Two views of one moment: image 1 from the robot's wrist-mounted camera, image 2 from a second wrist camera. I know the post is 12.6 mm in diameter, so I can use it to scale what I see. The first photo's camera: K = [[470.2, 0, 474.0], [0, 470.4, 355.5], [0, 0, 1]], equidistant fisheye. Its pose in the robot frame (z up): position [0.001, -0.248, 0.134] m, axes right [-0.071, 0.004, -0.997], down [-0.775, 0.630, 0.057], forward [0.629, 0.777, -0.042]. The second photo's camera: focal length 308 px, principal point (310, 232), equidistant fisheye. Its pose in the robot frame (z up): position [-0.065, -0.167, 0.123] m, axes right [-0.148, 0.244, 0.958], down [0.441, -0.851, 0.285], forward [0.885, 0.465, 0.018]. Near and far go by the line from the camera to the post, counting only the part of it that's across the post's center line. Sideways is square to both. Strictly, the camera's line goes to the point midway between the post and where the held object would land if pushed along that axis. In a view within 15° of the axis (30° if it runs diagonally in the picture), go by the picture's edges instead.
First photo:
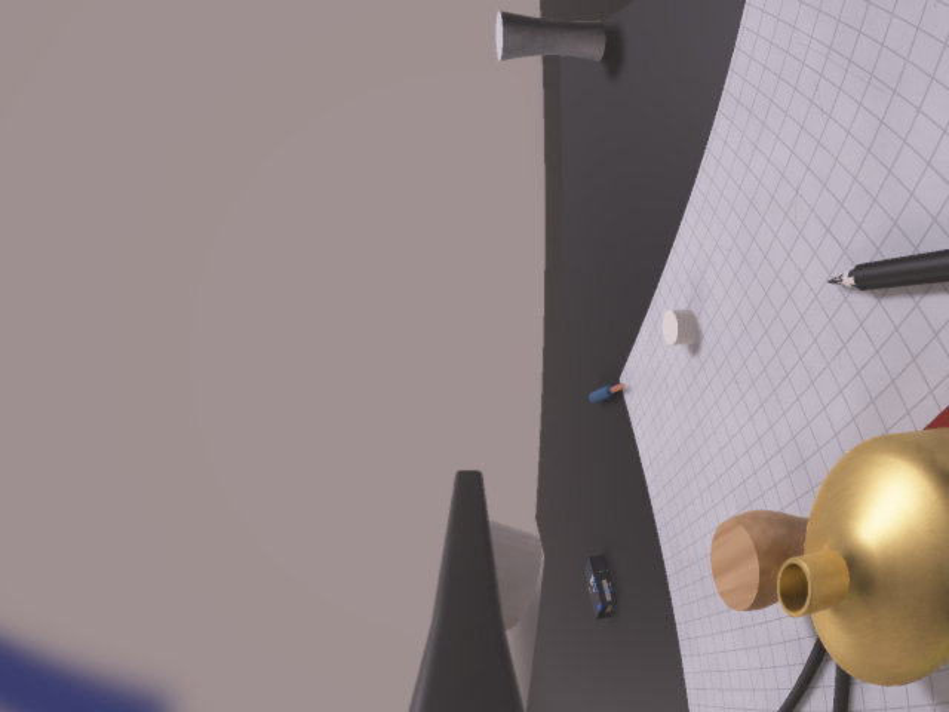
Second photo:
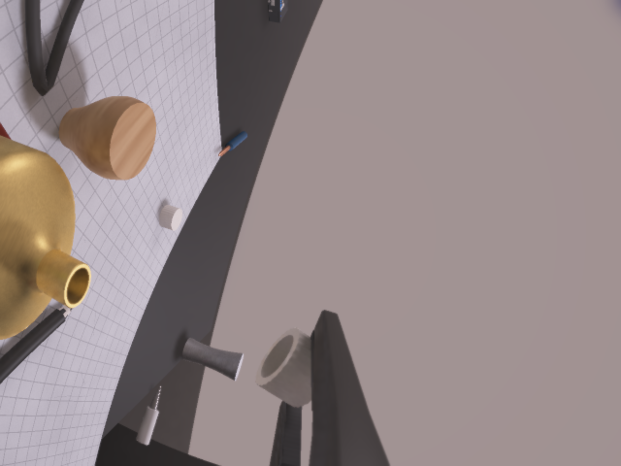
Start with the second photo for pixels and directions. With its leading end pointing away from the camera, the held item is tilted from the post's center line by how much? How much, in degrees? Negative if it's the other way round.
-13
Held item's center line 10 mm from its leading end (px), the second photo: (305, 375)
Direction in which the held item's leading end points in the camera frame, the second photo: [-0.75, -0.64, -0.16]
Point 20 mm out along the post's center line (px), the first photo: (708, 604)

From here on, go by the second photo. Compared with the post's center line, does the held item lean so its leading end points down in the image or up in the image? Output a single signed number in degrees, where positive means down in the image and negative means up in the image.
-17

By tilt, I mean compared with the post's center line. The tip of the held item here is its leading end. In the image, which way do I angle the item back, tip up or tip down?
Tip down
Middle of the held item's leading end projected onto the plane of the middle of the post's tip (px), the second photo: (93, 284)
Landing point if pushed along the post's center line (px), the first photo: (779, 557)
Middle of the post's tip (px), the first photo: (793, 588)

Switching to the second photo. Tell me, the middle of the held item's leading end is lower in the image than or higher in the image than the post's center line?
Higher

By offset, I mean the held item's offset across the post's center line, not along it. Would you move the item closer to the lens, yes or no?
Yes

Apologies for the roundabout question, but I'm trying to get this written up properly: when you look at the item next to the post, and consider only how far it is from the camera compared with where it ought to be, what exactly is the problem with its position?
It's too far from the camera
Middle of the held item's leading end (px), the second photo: (276, 355)
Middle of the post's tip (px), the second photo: (78, 286)
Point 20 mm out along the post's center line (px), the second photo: (141, 316)
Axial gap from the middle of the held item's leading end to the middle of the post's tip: 55 mm
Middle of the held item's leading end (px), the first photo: (518, 582)

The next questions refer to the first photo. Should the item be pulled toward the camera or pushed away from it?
pulled

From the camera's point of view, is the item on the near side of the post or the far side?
The far side.

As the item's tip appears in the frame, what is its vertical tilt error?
Tip tilted down

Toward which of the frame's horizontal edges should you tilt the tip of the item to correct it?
Toward the top edge

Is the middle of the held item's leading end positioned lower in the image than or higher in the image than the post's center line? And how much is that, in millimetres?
Higher, 7 mm

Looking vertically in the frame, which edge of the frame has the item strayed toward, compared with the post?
The top edge
